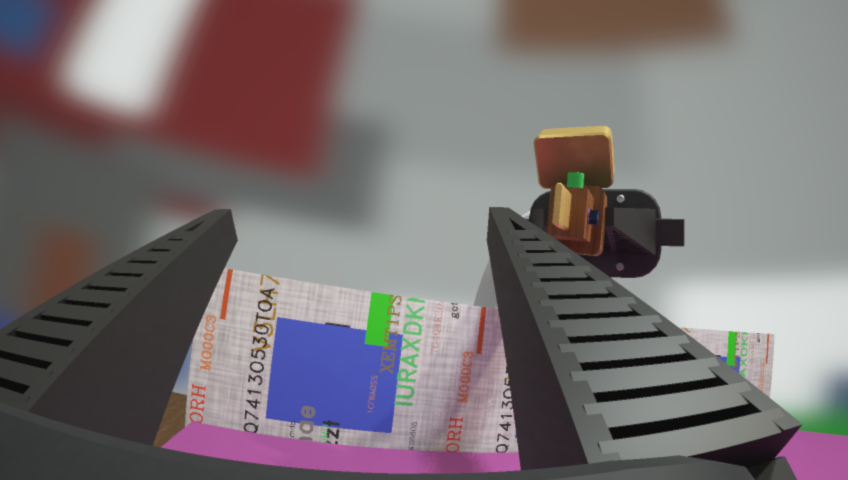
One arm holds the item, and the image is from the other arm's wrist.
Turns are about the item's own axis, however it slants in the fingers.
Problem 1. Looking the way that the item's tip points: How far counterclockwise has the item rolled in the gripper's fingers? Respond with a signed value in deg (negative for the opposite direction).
5
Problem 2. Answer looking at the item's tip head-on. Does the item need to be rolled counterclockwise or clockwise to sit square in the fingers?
counterclockwise
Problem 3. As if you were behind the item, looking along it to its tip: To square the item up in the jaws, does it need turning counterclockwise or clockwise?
clockwise
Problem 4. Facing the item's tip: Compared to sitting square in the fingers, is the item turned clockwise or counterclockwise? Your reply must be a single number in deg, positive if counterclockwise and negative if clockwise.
-5
